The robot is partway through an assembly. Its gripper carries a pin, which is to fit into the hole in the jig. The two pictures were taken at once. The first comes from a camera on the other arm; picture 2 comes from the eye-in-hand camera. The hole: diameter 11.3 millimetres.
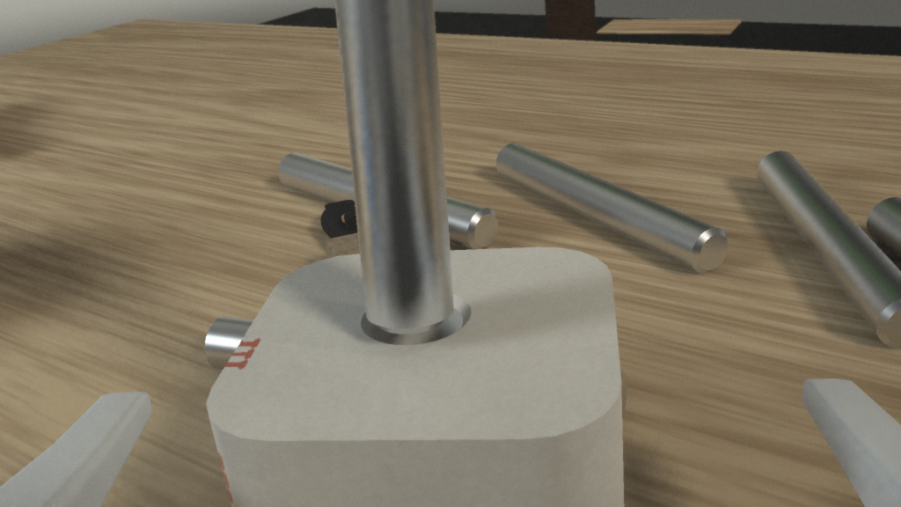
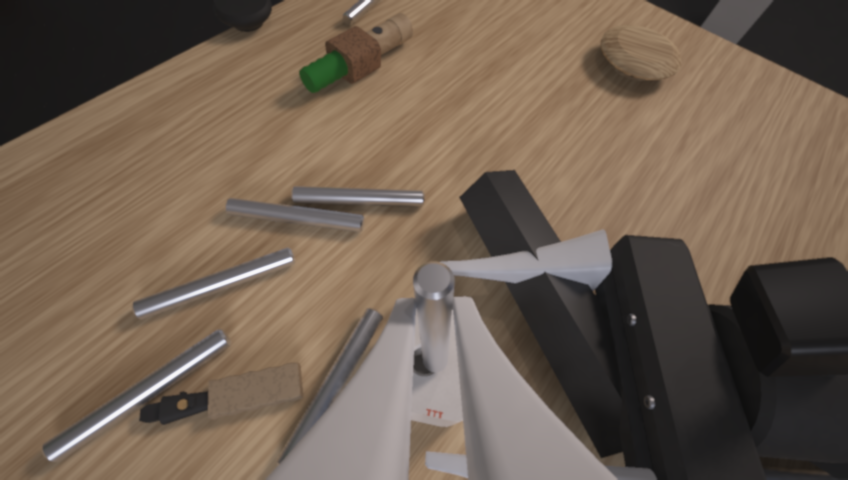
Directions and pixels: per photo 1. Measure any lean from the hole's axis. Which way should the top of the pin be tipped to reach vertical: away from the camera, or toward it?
toward
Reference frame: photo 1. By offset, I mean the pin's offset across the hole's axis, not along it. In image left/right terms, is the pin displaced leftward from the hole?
Yes
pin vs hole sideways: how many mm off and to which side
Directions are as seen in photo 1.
0.7 mm, left
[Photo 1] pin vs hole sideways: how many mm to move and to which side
0.7 mm, right
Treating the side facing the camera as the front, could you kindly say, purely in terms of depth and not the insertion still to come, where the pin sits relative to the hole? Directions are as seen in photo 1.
In front of it
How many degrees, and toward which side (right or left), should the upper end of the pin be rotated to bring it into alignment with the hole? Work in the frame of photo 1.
3° to the left
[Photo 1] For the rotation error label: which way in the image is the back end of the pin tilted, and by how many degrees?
Right, 3°
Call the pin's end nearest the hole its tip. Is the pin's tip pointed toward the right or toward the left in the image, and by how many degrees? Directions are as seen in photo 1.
Toward the left, 3°
